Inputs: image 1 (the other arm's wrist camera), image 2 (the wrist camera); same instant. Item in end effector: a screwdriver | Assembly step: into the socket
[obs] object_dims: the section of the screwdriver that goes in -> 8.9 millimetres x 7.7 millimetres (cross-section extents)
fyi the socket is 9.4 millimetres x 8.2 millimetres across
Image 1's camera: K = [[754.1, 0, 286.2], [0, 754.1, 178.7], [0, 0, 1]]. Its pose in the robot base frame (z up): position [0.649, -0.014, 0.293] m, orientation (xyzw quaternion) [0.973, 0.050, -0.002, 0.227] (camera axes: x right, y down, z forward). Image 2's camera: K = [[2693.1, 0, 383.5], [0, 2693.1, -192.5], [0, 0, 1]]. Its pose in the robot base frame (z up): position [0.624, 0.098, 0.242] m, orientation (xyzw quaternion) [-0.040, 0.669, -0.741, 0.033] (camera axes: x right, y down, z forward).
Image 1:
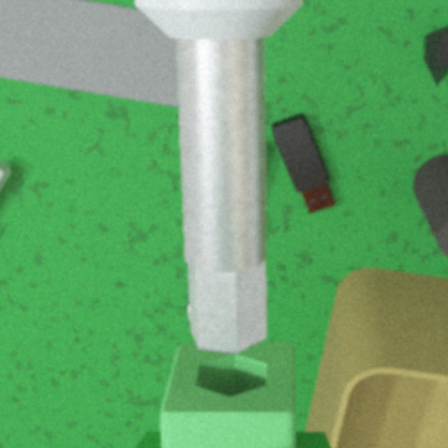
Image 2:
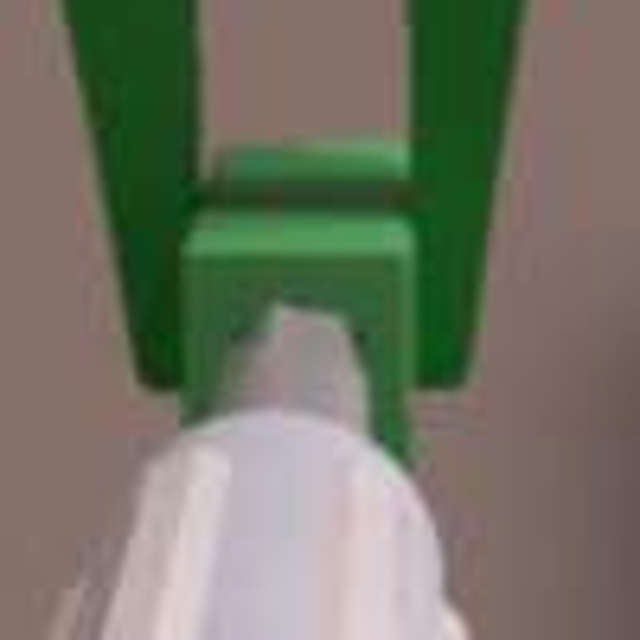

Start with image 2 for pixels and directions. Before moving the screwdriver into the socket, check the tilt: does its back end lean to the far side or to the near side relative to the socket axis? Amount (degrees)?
0°
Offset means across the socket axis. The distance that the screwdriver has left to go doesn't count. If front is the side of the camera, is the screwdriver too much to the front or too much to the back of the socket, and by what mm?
Too much to the front, 1.8 mm.
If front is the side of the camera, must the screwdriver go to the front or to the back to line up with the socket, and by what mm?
To the back, 1.8 mm.
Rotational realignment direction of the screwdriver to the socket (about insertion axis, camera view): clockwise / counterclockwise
clockwise
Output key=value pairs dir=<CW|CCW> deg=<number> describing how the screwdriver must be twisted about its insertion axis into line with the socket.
dir=CW deg=17
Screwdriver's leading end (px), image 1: x=228, y=337
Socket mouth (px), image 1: x=232, y=374
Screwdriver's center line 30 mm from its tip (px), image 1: x=221, y=74
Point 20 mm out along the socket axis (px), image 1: x=228, y=214
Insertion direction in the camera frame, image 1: [0.00, 0.96, 0.29]
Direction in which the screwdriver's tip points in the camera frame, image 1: [0.00, 0.96, 0.29]
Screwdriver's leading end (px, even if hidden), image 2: x=296, y=368
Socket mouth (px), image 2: x=297, y=371
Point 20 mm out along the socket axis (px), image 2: x=284, y=468
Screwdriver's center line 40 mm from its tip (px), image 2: x=266, y=602
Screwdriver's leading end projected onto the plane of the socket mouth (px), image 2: x=300, y=343
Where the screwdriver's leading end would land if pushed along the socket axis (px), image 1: x=229, y=383
